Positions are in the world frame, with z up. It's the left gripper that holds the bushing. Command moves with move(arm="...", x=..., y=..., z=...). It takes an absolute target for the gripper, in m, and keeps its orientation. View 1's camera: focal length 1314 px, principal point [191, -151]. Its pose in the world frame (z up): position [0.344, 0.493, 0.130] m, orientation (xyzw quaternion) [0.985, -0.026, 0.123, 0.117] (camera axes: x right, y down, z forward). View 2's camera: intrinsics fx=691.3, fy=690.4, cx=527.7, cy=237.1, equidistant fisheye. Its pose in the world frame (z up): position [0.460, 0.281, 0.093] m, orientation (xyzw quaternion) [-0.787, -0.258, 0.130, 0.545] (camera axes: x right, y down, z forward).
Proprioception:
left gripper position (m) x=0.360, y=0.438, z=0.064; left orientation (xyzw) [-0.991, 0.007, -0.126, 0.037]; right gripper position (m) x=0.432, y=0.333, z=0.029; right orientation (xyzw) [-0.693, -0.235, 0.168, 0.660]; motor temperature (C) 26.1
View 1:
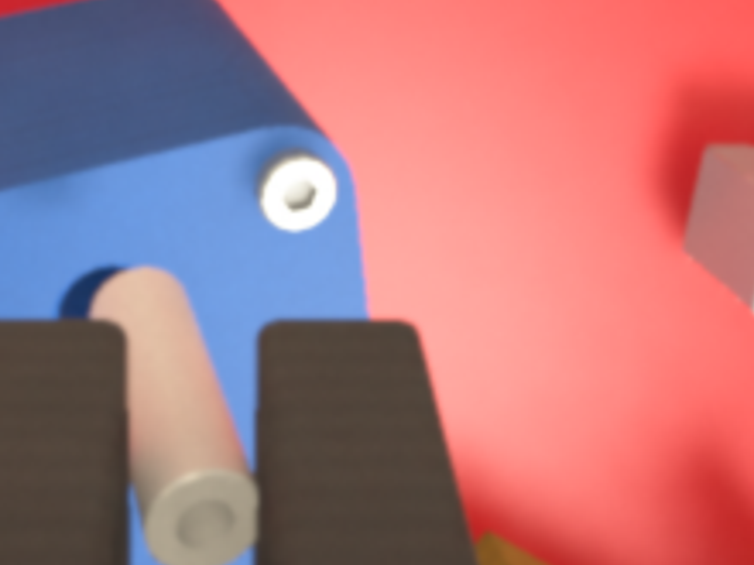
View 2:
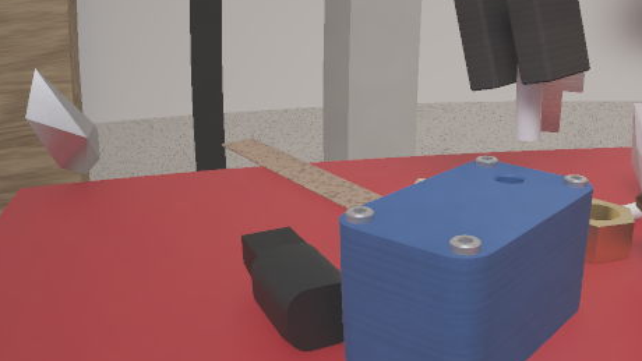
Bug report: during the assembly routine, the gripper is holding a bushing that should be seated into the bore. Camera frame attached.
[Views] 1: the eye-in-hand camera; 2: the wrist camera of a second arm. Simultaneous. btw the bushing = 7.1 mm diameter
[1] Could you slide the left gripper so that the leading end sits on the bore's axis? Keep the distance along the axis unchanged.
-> move(arm="left", x=0.359, y=0.431, z=0.064)
